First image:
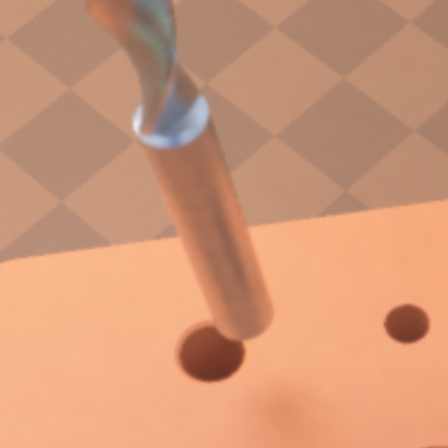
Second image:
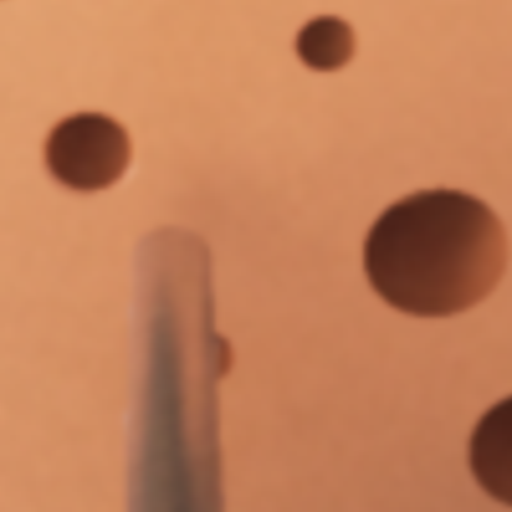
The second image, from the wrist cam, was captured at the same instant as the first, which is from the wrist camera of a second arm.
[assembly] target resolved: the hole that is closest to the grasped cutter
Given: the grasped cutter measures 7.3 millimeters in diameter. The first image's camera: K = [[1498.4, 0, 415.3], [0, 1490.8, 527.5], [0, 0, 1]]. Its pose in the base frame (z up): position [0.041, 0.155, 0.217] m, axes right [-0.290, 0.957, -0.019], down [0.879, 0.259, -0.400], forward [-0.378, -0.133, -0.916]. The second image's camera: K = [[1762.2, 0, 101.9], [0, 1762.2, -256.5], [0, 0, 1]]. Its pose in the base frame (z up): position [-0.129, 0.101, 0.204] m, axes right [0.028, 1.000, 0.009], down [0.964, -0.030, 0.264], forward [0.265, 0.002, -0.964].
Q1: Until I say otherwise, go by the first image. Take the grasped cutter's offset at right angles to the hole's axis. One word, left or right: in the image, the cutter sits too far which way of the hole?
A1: right
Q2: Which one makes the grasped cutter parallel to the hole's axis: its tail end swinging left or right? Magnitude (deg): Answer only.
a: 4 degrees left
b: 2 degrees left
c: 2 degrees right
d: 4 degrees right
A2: d
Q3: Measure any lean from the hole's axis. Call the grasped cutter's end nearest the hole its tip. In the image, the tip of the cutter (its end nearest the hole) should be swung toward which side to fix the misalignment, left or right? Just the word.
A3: left
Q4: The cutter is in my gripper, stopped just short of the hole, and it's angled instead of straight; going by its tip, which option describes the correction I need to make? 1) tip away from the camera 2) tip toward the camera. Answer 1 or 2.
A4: 2
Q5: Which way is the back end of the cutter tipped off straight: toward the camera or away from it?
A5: The back end is tipped toward the camera.
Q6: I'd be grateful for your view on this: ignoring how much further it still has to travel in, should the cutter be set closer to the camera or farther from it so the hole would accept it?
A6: farther
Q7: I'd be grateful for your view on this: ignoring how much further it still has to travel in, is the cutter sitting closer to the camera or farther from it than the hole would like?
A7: closer
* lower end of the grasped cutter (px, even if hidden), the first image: (244, 316)
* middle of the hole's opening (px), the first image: (211, 351)
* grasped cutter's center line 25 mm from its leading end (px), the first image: (201, 198)
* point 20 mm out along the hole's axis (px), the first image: (187, 264)
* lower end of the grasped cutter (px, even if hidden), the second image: (171, 255)
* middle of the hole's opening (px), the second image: (89, 154)
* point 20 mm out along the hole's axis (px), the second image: (89, 268)
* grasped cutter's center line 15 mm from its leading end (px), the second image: (172, 365)
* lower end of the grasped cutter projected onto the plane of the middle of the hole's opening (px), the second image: (163, 171)
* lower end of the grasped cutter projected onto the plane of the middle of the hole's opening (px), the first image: (259, 378)
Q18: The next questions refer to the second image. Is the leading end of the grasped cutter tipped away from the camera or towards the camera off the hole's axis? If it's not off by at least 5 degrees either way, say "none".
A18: none
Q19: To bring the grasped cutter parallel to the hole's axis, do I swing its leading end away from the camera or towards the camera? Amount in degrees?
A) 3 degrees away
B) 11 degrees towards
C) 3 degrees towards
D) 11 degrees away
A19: A
